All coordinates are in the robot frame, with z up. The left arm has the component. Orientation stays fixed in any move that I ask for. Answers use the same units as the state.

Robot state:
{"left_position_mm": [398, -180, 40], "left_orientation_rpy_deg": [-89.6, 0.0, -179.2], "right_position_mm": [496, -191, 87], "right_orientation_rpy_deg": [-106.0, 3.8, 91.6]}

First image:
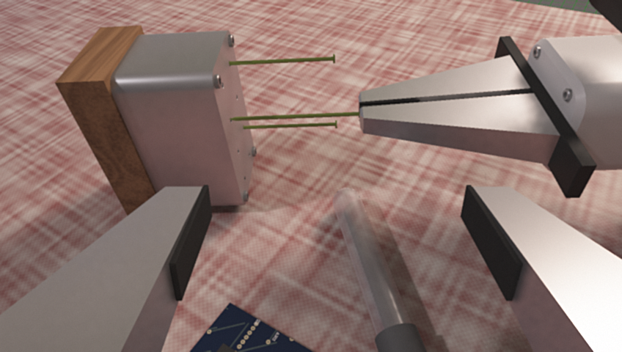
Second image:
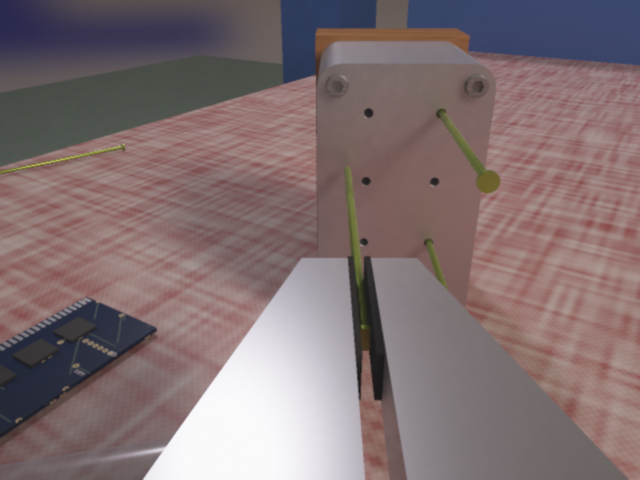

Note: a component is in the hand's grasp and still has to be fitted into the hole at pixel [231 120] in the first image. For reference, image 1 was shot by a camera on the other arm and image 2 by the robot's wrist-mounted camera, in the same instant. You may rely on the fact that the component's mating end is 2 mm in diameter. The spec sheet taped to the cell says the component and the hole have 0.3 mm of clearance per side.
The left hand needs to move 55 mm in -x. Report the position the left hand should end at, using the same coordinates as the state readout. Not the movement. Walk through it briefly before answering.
Now at [398, -180, 40]
Move by [-55, 0, 0]
x: 398 - 55 = 343
y: -180 + 0 = -180
z: 40 + 0 = 40
=> [343, -180, 40]
